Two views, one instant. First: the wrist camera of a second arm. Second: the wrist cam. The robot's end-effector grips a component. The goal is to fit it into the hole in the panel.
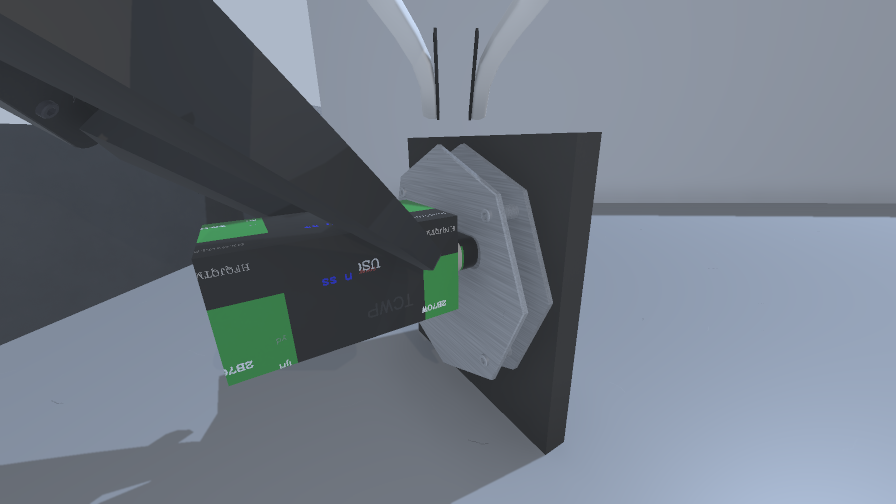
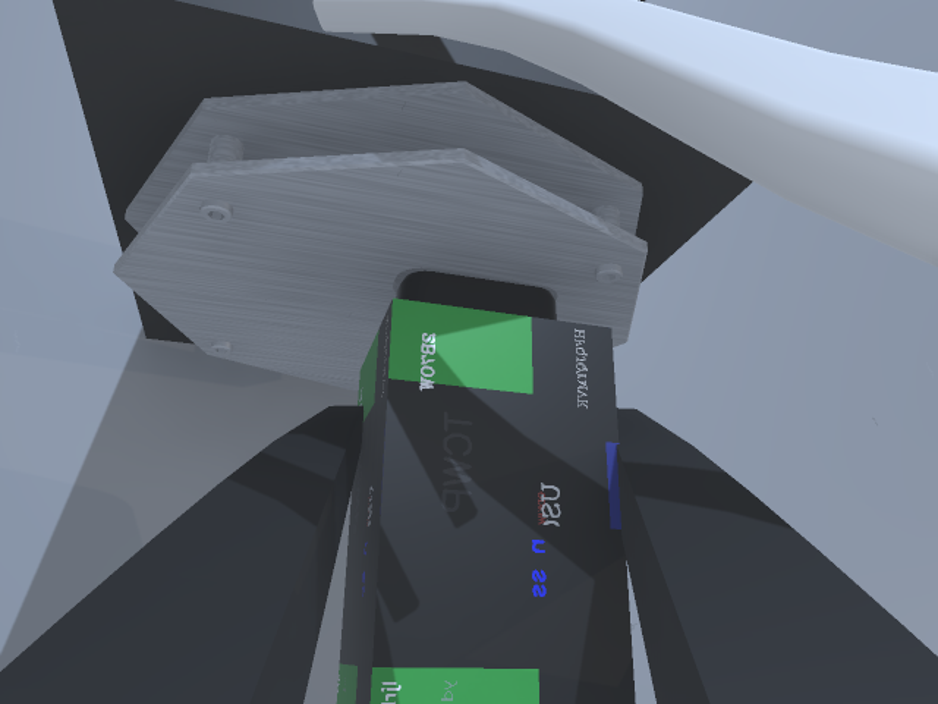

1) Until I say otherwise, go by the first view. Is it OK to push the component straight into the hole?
Yes. It's lined up and straight, so guide it straight in.
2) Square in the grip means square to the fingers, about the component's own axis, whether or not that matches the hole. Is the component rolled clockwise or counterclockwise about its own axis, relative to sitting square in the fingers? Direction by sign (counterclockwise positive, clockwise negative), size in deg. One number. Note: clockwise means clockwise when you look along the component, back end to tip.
-17
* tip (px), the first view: [456, 244]
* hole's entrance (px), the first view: [456, 245]
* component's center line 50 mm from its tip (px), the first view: [326, 272]
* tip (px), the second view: [476, 292]
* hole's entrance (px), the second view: [475, 292]
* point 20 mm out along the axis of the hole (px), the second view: [474, 394]
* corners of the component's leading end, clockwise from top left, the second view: [408, 267], [559, 289], [537, 314], [396, 295]
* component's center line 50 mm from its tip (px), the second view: [474, 571]
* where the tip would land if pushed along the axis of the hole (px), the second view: [476, 291]
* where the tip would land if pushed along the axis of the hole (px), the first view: [456, 244]
